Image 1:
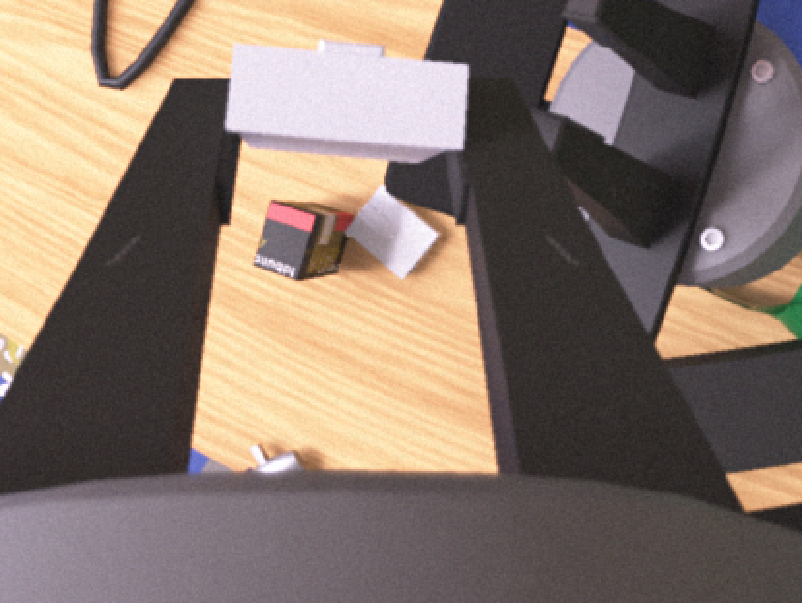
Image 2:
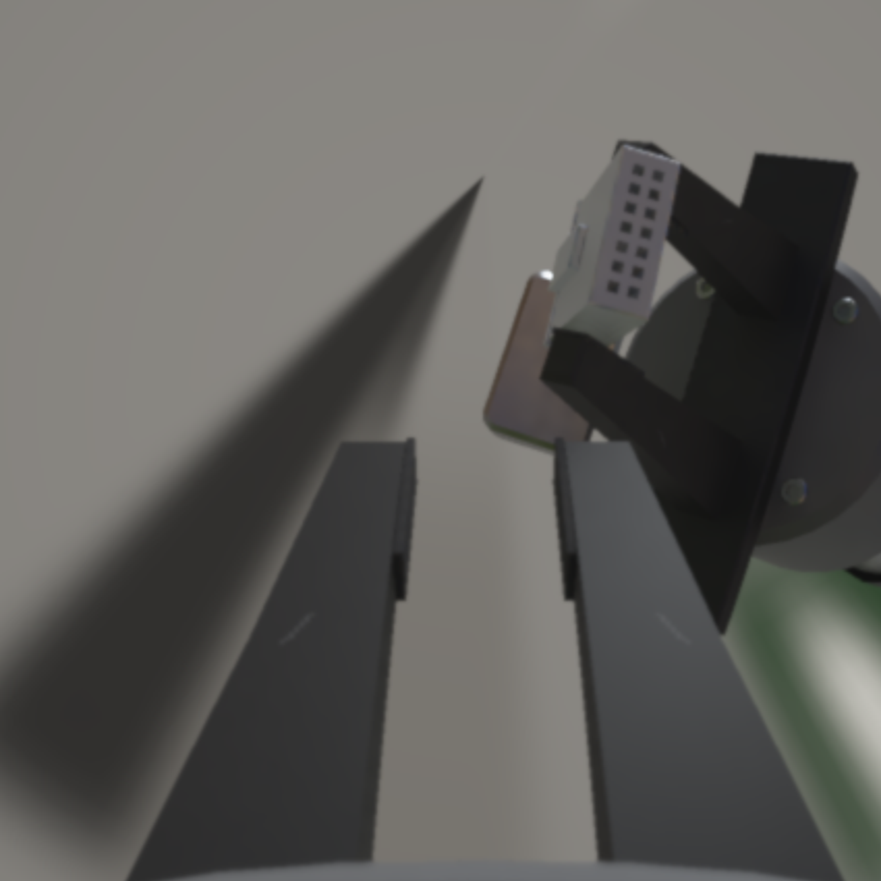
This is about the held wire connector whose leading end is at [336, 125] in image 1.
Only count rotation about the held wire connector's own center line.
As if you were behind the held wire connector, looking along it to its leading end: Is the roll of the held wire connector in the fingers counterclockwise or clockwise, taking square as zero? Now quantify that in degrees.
5° clockwise
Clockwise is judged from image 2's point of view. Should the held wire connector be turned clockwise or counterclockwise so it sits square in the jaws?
Clockwise
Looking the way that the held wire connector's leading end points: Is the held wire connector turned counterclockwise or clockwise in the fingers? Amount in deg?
5° clockwise
